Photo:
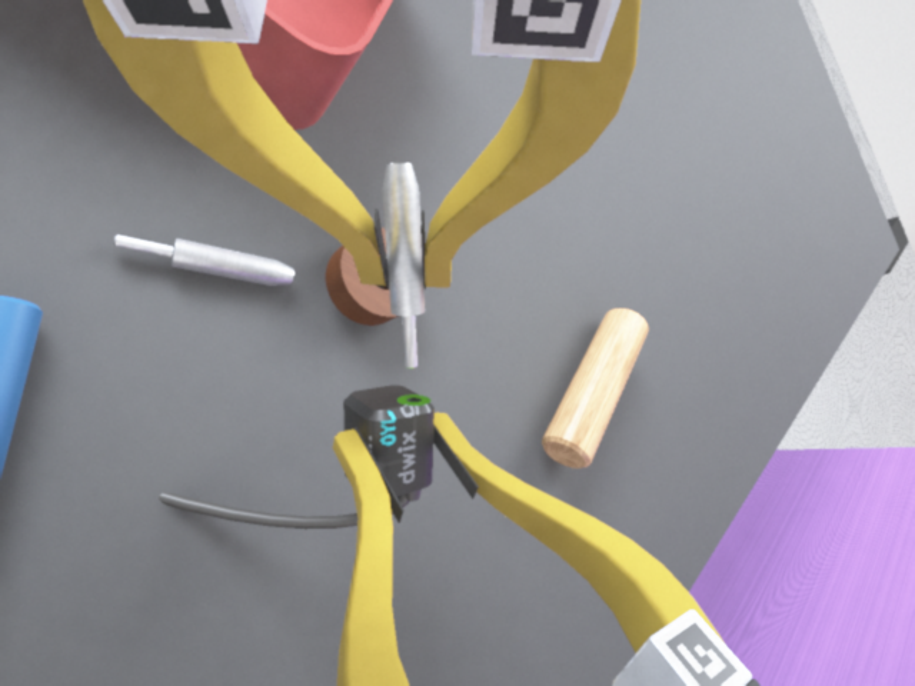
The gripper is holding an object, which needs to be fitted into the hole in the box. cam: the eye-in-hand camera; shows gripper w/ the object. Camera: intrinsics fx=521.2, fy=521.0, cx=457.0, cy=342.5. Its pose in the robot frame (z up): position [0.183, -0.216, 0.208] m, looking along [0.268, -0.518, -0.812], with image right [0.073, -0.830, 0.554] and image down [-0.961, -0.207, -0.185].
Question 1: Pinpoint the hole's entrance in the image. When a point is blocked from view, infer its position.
(414, 400)
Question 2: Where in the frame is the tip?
(411, 367)
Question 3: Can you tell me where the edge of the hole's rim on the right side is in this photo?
(421, 400)
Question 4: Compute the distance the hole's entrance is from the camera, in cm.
16.8 cm
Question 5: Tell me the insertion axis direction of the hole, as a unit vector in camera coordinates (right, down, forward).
[-0.04, 0.97, 0.22]
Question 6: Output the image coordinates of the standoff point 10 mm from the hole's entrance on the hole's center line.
(414, 369)
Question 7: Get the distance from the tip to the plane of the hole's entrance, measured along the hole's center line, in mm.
11 mm
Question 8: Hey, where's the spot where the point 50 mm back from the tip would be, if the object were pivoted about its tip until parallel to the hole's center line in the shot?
(414, 201)
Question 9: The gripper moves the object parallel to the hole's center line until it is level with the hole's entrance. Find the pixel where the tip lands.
(410, 401)
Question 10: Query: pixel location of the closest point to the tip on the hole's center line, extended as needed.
(414, 366)
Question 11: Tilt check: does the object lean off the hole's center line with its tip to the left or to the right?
right
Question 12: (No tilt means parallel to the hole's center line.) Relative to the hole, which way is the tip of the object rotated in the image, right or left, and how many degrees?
Right, 4 degrees
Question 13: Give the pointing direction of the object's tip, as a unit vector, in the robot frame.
[-0.82, -0.39, -0.43]
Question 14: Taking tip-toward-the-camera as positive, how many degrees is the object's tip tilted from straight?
-6 degrees
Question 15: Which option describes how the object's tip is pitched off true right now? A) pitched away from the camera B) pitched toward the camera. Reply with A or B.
A
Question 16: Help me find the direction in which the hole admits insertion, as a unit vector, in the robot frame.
[-0.88, -0.29, -0.38]
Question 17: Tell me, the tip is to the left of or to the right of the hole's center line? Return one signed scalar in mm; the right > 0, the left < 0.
-1
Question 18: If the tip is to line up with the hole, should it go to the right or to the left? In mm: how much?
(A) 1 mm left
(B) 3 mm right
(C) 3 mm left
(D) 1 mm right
D
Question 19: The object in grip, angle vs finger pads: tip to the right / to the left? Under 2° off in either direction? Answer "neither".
right
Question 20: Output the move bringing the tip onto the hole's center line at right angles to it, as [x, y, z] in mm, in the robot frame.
[0.5, -1.3, -0.3]
